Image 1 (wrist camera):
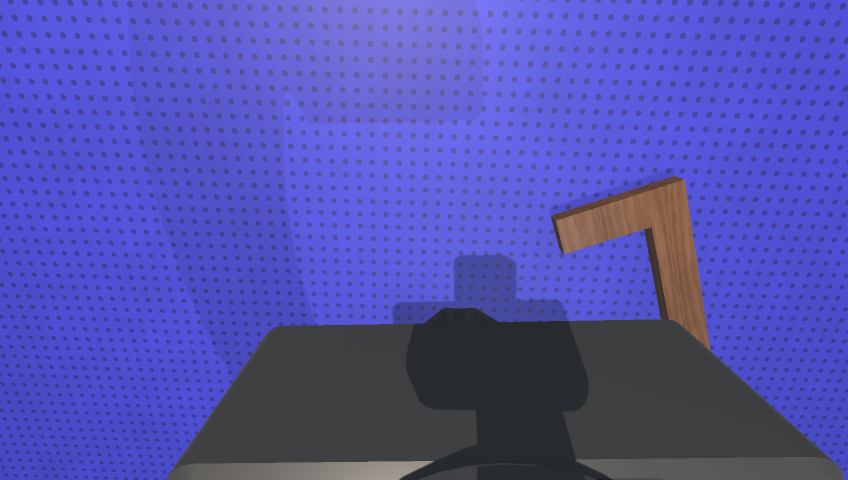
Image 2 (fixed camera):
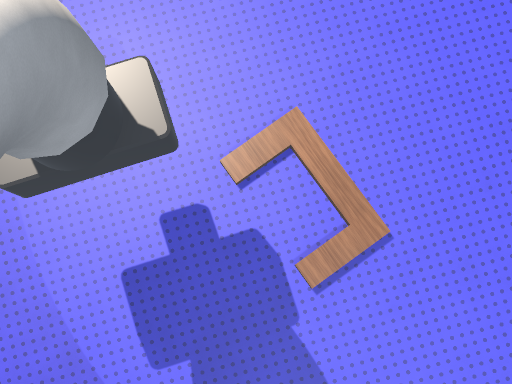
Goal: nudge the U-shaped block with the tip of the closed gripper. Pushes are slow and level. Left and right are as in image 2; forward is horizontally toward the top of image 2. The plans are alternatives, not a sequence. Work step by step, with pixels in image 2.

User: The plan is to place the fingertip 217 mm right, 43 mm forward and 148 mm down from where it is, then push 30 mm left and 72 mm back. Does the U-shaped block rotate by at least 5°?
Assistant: Center of mass: [313, 189]
Path: [364, 140] to [335, 214]
Looking along the push, its line passes 28 mm left of the center of mass.
Pushing on the left turns it clockwise.
Answer: Yes.

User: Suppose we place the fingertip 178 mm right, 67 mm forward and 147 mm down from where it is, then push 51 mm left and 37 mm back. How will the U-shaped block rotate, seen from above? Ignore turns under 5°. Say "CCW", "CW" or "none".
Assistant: Center of mass: [313, 189]
Path: [323, 115] to [271, 152]
Looking along the push, its line passes 53 mm right of the center of mass.
Pushing on the right turns it counterclockwise.
Answer: CCW

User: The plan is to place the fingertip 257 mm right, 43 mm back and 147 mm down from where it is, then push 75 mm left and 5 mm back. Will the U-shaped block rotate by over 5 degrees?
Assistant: Center of mass: [313, 189]
Path: [408, 228] to [329, 233]
Looking along the push, its line passes 43 mm left of the center of mass.
Pushing on the left turns it clockwise.
Answer: Yes

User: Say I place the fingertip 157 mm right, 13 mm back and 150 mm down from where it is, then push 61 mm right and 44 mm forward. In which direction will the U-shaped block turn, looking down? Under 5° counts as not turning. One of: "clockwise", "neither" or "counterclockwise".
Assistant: Center of mass: [313, 189]
Path: [303, 197] to [365, 152]
The line of the push goes through the center of mass.
That leaves almost no lever to turn it.
Answer: neither

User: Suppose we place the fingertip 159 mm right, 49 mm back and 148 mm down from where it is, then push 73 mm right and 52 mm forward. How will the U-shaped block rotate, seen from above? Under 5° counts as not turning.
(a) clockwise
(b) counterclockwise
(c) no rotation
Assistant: Center of mass: [313, 189]
Path: [306, 234] to [381, 180]
Looking along the push, its line passes 31 mm right of the center of mass.
Pushing on the right turns it counterclockwise.
Answer: b

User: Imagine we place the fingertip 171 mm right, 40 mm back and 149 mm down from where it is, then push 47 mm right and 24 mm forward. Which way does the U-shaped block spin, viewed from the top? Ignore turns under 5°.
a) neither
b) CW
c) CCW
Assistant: Center of mass: [313, 189]
Path: [318, 225] to [366, 200]
Looking along the push, its line passes 32 mm right of the center of mass.
Pushing on the right turns it counterclockwise.
Answer: c

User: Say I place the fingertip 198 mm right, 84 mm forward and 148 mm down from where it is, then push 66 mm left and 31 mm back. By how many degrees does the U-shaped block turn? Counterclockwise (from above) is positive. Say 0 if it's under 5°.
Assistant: Center of mass: [313, 189]
Path: [343, 99] to [277, 130]
Looking along the push, its line passes 68 mm right of the center of mass.
Pushing on the right turns it counterclockwise.
Answer: 18
